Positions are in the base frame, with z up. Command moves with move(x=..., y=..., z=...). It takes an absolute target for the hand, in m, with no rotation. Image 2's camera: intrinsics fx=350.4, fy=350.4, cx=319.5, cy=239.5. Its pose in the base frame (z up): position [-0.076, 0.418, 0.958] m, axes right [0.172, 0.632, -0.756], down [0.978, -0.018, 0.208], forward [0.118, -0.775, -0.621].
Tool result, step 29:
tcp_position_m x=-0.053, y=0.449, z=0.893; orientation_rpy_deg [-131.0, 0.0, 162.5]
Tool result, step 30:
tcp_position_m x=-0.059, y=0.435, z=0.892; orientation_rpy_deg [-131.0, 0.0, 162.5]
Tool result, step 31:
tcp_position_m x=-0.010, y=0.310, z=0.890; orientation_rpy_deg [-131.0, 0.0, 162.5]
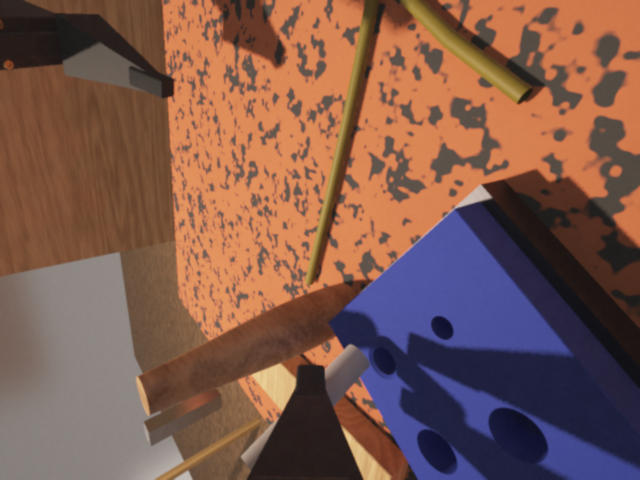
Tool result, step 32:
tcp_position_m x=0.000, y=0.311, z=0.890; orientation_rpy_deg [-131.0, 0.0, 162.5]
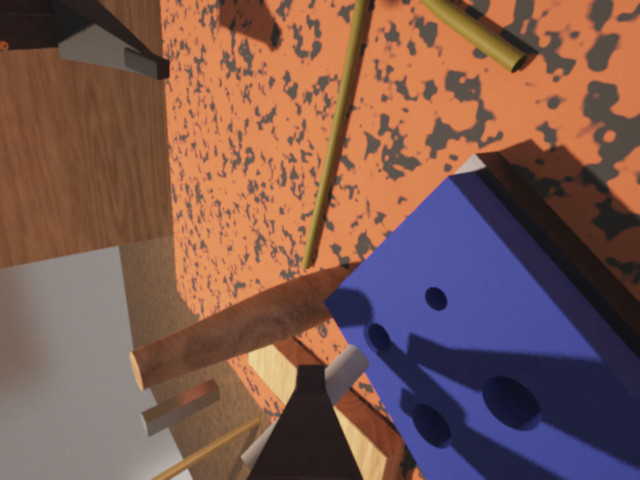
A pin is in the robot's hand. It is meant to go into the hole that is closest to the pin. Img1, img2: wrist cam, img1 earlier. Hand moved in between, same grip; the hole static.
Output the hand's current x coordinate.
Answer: 0.000

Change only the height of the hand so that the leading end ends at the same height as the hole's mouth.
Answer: move(x=0.000, y=0.311, z=0.880)

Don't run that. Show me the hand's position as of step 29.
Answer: x=-0.053, y=0.449, z=0.893
